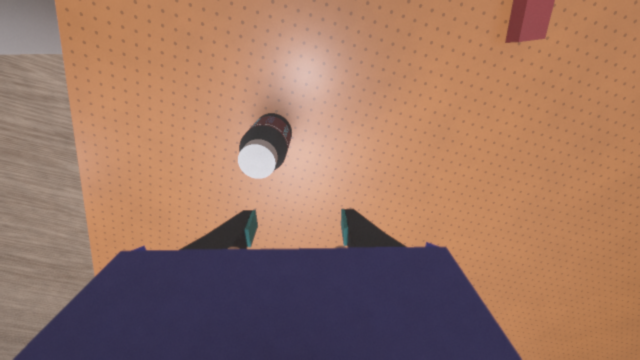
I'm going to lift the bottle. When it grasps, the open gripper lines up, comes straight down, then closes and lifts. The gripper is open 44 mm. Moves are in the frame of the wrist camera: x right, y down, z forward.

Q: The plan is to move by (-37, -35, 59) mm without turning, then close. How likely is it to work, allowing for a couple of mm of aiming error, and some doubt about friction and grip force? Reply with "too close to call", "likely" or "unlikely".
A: too close to call

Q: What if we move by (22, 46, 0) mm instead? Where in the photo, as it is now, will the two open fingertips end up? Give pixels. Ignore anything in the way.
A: (298, 305) and (381, 303)

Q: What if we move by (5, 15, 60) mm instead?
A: (283, 225) and (341, 224)
